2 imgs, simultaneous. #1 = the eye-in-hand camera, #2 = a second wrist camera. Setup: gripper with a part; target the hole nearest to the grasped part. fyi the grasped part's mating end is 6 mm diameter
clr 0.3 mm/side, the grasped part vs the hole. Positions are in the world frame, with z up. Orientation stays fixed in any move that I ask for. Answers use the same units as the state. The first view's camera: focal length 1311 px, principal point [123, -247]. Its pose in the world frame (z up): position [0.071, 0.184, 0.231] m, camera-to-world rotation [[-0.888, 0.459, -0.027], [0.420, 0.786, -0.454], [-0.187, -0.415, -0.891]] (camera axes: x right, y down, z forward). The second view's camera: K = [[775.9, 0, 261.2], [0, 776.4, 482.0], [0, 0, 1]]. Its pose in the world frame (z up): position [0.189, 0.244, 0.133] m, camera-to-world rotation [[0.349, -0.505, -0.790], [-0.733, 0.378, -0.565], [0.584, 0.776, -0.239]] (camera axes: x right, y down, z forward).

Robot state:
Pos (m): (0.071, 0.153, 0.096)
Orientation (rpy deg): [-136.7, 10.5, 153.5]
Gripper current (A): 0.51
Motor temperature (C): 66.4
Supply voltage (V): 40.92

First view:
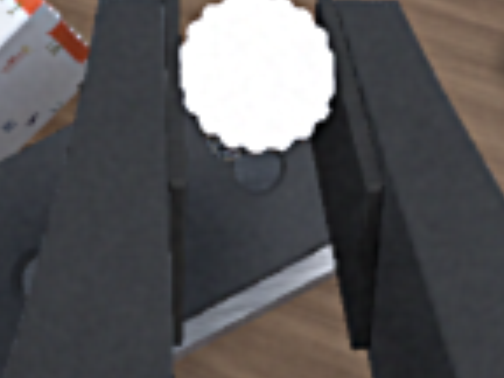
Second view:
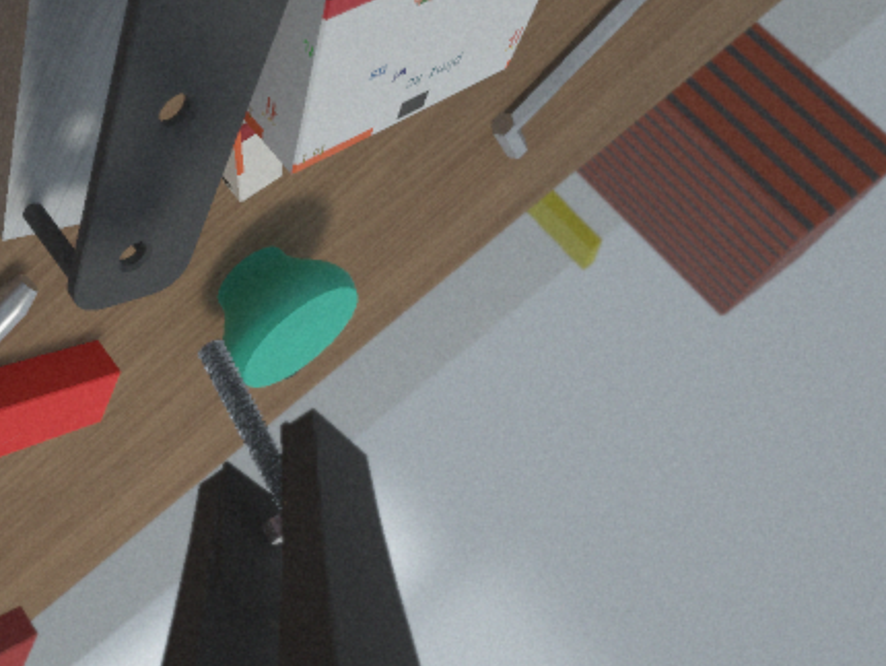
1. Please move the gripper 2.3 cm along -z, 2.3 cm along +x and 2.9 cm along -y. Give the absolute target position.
(0.094, 0.124, 0.073)
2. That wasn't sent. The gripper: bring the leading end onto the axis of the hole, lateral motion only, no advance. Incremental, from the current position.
(-0.001, 0.000, 0.000)
